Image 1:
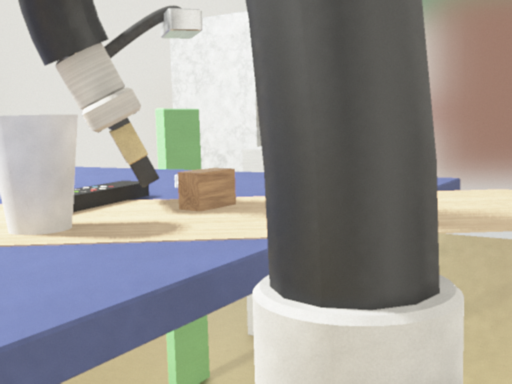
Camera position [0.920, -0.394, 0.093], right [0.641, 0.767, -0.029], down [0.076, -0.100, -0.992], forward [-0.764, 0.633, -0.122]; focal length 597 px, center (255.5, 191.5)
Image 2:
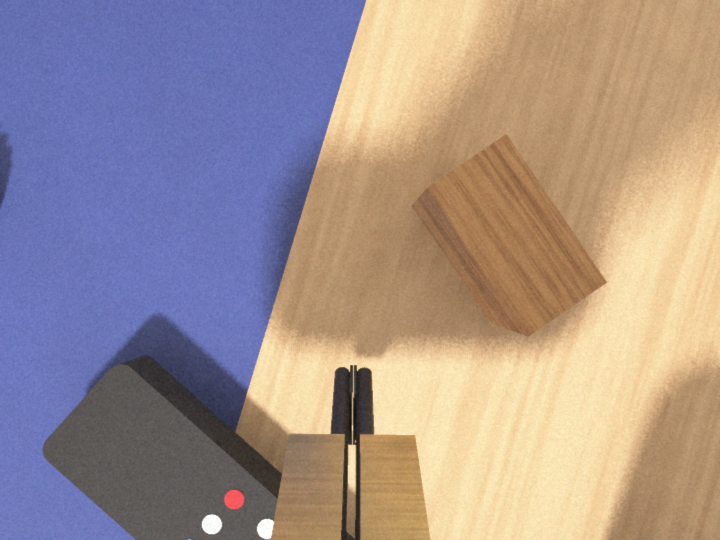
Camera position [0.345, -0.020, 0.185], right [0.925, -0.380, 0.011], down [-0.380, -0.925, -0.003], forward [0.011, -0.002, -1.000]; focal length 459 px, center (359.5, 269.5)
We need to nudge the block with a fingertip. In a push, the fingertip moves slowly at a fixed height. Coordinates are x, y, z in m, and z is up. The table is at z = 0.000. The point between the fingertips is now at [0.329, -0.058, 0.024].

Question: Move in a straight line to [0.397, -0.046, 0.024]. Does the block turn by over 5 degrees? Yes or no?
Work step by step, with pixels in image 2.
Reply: The push goes from [353, 390] to [520, 285].
In image 2, it goes mostly right.
The center of mass is at [497, 239]. Projected to the push's height, it's at [501, 238].
The push's line passes below the center of mass.
Pushing right, below the center of mass, turns it counterclockwise.
Answer: Yes

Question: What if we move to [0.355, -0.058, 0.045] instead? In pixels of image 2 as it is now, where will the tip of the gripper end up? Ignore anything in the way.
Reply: [431, 375]
